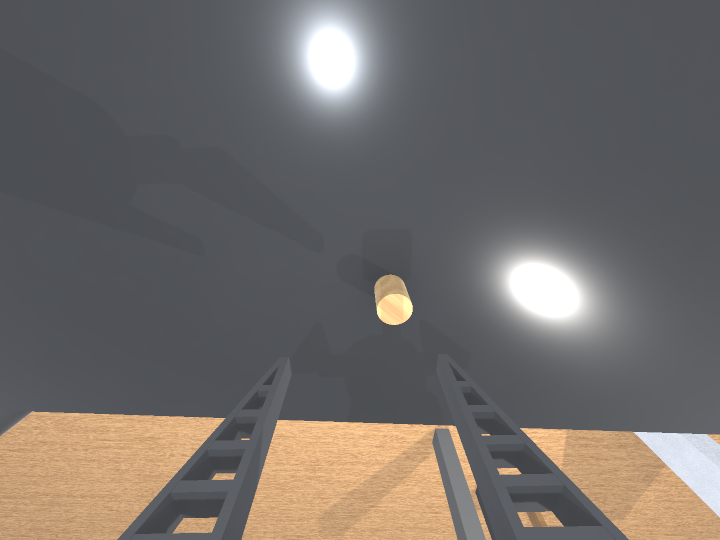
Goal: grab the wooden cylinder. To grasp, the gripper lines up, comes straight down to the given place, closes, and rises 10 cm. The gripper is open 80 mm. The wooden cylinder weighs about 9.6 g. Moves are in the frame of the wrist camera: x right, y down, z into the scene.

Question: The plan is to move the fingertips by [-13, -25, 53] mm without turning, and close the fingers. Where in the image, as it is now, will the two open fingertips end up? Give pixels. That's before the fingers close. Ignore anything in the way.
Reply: [291, 306] and [398, 304]

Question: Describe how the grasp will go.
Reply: A finger hits the wooden cylinder on the way in.

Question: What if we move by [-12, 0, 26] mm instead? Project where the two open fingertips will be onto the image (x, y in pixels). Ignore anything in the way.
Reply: [281, 351] and [406, 348]

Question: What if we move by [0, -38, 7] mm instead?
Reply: [293, 295] and [433, 292]

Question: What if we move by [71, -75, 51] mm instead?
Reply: [404, 238] and [513, 236]

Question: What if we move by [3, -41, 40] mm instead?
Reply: [309, 286] and [424, 284]
